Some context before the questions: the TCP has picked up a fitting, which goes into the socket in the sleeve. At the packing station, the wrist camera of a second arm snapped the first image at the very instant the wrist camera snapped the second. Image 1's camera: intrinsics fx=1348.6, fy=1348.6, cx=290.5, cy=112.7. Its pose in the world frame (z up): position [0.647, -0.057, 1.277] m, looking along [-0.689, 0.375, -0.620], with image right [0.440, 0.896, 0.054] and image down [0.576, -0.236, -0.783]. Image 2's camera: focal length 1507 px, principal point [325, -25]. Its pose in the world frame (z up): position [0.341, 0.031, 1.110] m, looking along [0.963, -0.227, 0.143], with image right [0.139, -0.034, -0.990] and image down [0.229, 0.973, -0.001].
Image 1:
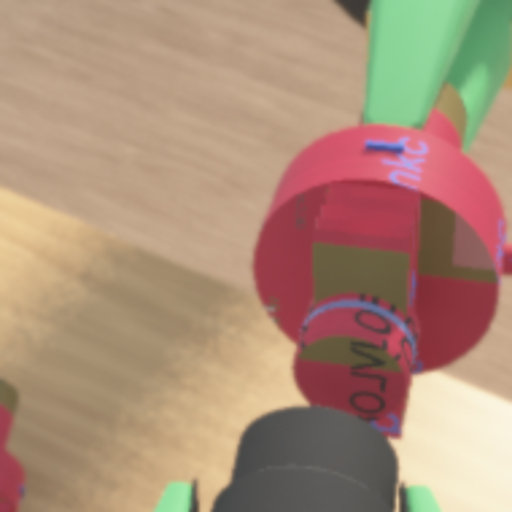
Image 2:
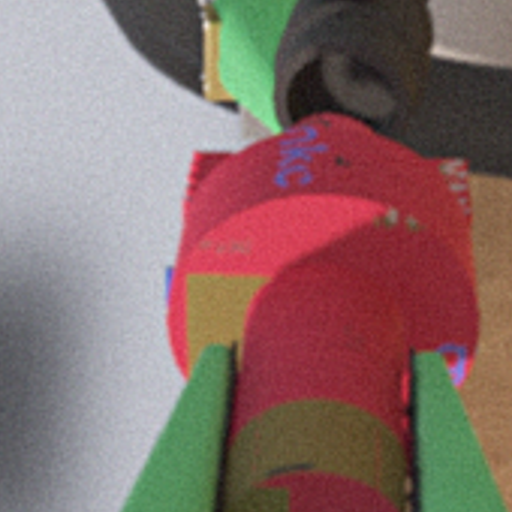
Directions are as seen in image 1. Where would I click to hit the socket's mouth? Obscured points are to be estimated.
[318, 457]
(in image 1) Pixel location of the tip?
[349, 379]
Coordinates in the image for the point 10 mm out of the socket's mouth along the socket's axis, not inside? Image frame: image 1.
[328, 395]
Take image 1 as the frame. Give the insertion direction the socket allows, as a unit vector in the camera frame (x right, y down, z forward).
[-0.15, 0.61, -0.78]
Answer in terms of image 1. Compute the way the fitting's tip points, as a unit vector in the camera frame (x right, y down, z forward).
[-0.21, 0.51, -0.83]
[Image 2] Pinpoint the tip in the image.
[329, 162]
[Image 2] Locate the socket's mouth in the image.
[340, 104]
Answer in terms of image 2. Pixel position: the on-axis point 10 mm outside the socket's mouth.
[331, 136]
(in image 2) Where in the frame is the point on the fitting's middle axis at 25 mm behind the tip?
[325, 272]
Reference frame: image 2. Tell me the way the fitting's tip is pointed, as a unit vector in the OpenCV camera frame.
[0.02, -0.42, 0.91]
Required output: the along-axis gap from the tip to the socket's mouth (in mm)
13.2
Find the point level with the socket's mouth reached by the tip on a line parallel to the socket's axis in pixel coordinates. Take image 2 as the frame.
[341, 119]
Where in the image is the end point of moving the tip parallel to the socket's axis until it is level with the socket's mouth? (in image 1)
[337, 460]
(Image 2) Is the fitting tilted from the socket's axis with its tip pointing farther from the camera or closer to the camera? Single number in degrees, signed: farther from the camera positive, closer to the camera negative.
-2
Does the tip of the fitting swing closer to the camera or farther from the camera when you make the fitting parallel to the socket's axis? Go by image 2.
Farther
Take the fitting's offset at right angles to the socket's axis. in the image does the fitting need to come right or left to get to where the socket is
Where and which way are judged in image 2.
left
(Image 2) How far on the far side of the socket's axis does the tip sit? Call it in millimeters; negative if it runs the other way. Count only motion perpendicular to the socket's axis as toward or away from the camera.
+2.3
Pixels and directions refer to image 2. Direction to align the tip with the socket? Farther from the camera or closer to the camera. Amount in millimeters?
2.3 mm closer
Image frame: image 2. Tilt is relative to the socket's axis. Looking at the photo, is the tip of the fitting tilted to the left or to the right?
To the left.
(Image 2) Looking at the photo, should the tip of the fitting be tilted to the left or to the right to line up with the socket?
To the right.
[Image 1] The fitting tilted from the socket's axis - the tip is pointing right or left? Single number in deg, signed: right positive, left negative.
-4
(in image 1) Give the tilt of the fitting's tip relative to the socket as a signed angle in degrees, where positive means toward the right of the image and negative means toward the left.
-4°
